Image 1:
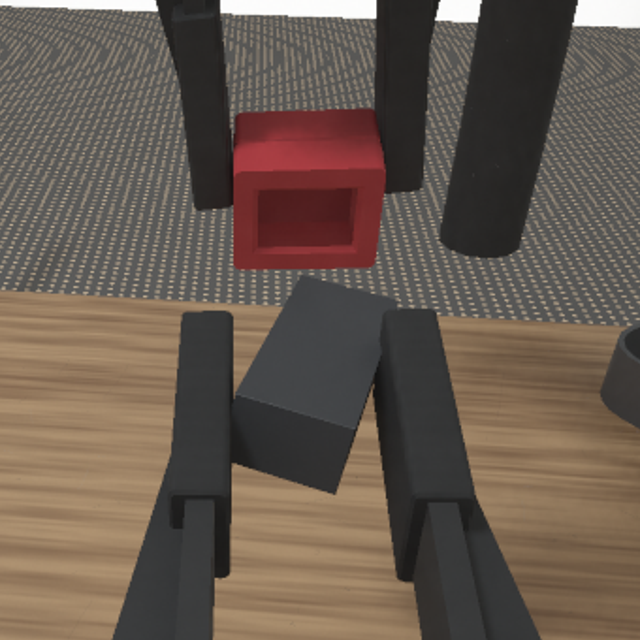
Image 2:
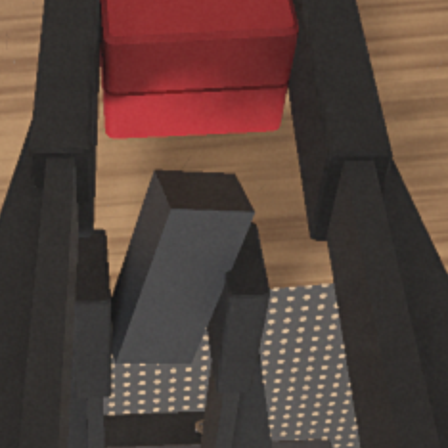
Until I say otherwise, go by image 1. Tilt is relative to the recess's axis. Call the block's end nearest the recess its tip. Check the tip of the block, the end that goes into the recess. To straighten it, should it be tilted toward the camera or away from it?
Toward the camera
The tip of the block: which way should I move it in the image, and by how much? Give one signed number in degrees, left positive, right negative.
13°
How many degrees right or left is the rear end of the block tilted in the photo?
13° left.
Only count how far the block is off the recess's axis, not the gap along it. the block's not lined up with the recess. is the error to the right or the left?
to the right
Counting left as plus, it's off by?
-5.3 mm
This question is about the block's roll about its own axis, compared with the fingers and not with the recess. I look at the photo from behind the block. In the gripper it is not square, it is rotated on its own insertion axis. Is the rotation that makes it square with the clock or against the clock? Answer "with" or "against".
against
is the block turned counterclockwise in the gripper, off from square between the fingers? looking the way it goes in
no
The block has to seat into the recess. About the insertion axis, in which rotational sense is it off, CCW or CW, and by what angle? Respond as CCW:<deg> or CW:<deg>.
CW:8
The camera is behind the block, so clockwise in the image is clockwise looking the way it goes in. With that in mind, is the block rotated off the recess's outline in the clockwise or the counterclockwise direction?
It's rotated off in the clockwise direction.
